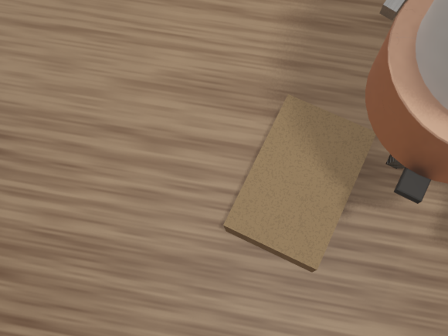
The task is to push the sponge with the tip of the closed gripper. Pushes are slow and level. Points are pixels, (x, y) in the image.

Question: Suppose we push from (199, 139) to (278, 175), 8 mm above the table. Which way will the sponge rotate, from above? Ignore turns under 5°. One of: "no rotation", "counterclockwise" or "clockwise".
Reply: no rotation
